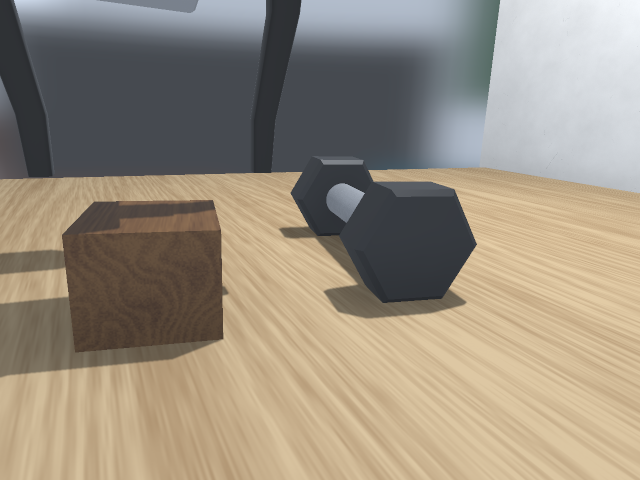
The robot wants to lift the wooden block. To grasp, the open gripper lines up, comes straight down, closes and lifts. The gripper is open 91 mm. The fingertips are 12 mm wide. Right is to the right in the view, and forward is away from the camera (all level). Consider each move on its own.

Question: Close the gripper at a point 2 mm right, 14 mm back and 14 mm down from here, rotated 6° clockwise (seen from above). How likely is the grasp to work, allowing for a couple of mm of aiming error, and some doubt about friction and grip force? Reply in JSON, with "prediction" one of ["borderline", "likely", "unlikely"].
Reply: {"prediction": "borderline"}

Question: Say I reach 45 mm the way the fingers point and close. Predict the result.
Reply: It's held firmly, and lifts cleanly.

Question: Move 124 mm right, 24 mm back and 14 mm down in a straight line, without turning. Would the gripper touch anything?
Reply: Yes.

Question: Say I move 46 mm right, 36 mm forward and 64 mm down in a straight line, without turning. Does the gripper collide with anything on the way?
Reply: Yes

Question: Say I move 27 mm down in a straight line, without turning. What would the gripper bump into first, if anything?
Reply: Nothing

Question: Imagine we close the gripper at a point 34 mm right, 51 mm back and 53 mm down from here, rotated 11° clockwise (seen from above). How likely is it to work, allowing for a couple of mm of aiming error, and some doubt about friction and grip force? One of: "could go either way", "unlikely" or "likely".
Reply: unlikely
